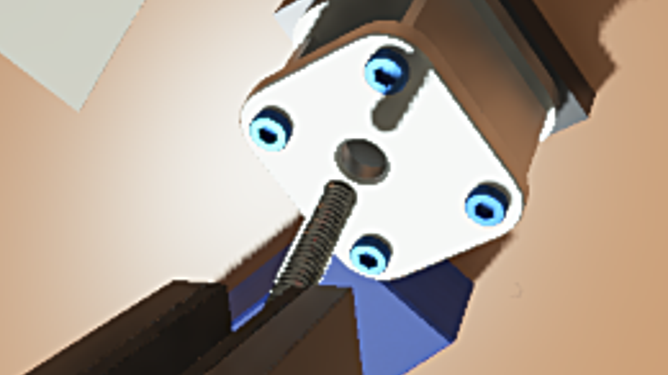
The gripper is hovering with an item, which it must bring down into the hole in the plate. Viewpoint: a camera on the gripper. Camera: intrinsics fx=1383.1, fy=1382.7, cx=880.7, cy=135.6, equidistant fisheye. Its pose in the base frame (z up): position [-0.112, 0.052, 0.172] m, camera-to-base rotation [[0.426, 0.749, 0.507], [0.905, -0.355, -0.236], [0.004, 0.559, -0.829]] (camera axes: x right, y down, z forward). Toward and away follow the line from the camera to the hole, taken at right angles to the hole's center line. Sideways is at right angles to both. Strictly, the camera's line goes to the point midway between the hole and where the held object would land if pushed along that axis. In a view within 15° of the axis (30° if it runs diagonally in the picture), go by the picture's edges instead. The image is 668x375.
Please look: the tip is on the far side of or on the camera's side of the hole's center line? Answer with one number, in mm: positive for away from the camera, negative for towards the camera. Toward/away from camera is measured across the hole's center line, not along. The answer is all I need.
-0.4
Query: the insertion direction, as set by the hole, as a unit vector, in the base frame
[0.00, 0.00, -1.00]
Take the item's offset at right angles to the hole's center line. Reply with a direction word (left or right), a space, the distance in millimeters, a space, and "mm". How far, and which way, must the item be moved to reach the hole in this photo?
right 0.6 mm
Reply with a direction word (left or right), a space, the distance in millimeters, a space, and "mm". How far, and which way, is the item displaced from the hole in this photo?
left 0.6 mm
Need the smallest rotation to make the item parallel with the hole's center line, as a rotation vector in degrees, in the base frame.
[0, 0, 0]
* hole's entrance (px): (362, 161)
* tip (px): (340, 193)
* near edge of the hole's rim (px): (370, 145)
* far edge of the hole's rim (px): (353, 178)
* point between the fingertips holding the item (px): (266, 340)
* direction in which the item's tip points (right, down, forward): [-0.01, -0.56, 0.83]
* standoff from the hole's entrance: 7.8 mm
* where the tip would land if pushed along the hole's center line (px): (359, 157)
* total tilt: 0 deg
